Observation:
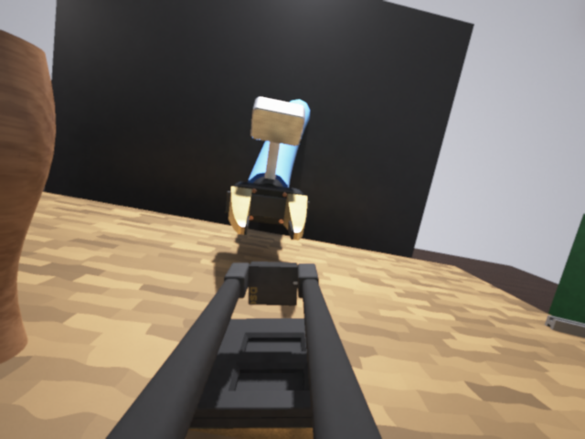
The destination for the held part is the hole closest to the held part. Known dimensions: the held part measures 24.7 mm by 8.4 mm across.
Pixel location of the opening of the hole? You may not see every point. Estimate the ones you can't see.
(273, 341)
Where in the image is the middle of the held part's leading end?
(273, 302)
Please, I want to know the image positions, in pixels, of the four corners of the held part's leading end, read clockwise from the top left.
(251, 300), (295, 301), (295, 305), (249, 304)
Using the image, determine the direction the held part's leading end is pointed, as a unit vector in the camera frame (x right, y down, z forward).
[-0.02, 1.00, 0.06]
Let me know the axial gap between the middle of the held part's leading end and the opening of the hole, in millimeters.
22 mm
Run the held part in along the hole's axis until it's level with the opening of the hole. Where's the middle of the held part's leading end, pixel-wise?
(273, 341)
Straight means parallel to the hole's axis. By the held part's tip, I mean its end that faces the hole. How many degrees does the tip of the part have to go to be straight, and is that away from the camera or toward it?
5°, away from the camera
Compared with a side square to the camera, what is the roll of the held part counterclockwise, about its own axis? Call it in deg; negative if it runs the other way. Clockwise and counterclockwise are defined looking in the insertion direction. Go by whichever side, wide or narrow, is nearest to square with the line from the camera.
-3
